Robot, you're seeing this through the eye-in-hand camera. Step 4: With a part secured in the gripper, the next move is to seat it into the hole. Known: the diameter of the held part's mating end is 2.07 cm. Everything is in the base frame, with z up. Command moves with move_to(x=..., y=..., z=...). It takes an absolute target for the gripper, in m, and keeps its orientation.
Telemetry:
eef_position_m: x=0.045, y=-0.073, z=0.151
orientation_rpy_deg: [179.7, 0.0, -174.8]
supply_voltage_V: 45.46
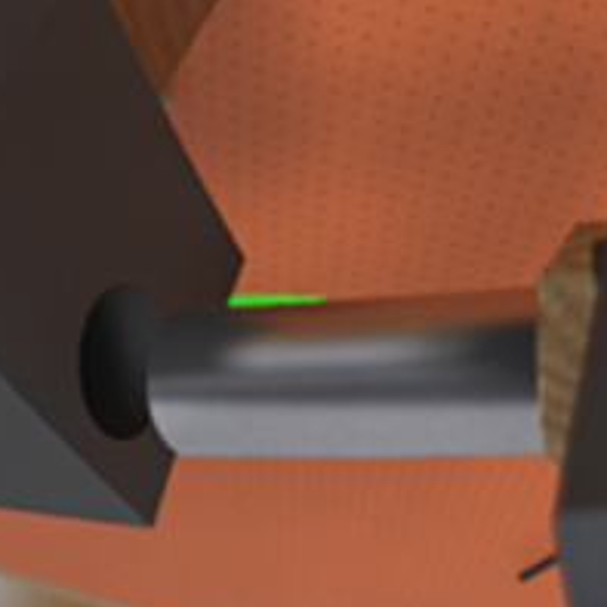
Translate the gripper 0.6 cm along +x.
move_to(x=0.051, y=-0.073, z=0.151)
